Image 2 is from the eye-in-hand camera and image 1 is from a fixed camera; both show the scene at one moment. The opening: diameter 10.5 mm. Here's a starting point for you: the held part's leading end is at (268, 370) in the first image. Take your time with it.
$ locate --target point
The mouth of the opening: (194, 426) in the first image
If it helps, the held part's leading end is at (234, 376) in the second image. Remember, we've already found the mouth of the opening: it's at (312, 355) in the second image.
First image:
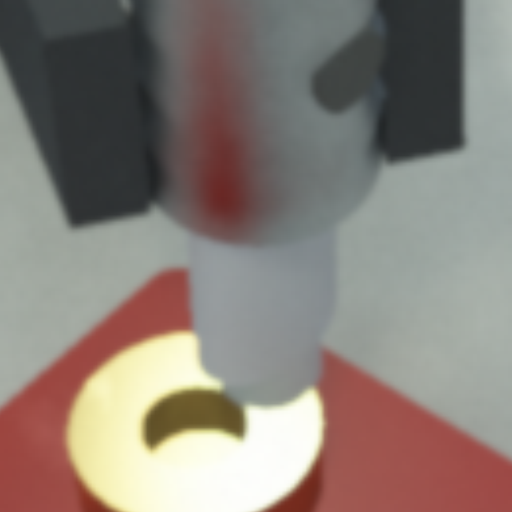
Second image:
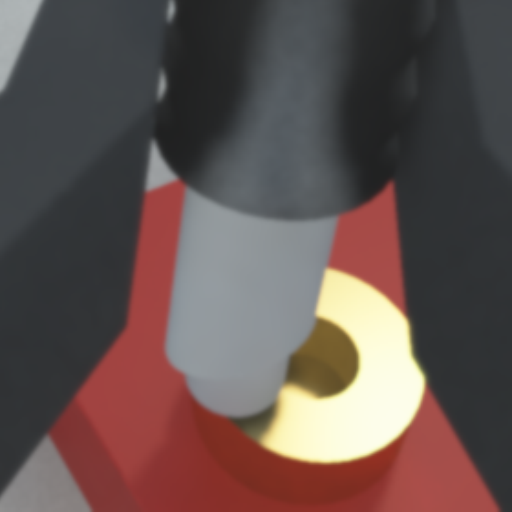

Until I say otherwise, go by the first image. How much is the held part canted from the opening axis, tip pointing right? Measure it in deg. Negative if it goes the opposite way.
-1
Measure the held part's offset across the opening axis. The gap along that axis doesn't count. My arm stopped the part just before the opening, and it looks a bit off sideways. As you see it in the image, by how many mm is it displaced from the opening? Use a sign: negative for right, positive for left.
-7.5 mm
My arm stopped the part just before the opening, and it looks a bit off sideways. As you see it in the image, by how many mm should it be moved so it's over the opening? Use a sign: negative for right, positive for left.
+7.5 mm
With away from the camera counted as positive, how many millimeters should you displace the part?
-5.3 mm
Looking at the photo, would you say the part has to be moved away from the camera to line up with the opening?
No
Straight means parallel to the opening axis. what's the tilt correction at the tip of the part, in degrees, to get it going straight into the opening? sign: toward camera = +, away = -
+4°
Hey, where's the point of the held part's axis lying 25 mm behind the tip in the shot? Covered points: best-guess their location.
(261, 202)
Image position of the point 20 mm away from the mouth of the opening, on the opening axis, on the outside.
(178, 283)
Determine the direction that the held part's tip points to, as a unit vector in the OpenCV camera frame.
[-0.04, 0.60, 0.80]
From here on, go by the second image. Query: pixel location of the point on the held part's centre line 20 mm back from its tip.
(259, 231)
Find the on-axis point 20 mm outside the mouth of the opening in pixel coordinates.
(347, 227)
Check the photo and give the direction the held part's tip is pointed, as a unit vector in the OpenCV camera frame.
[-0.14, 0.85, 0.51]
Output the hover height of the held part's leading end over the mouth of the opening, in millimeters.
0.9
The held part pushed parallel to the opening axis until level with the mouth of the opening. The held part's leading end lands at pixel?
(233, 382)
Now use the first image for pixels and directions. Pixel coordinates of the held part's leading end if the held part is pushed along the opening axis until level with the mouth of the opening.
(268, 377)
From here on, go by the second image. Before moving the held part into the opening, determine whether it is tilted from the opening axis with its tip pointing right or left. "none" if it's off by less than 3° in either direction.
none
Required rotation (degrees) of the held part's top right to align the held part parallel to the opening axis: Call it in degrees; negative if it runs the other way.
2
